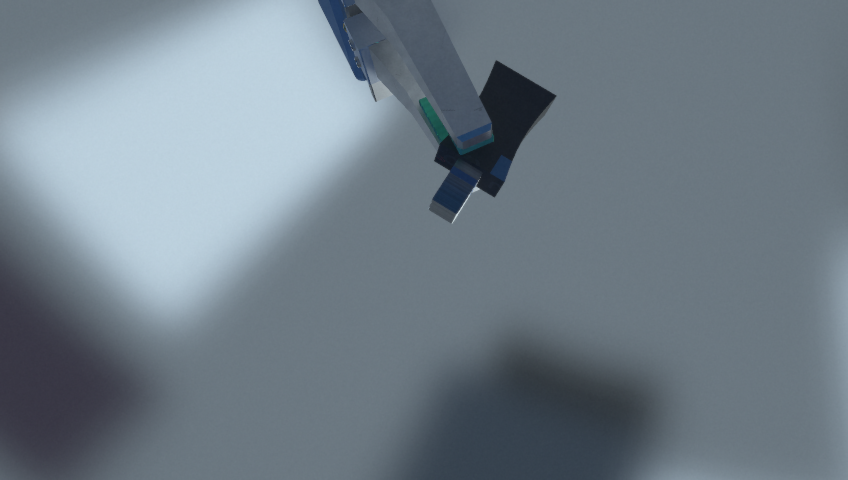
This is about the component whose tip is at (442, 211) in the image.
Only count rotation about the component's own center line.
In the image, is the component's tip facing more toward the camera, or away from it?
toward

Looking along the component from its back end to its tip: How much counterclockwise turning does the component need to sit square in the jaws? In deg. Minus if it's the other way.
-19

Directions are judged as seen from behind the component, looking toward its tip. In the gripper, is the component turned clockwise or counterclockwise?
counterclockwise

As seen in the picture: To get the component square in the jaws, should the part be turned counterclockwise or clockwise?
counterclockwise

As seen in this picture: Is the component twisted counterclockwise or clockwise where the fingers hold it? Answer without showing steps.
clockwise
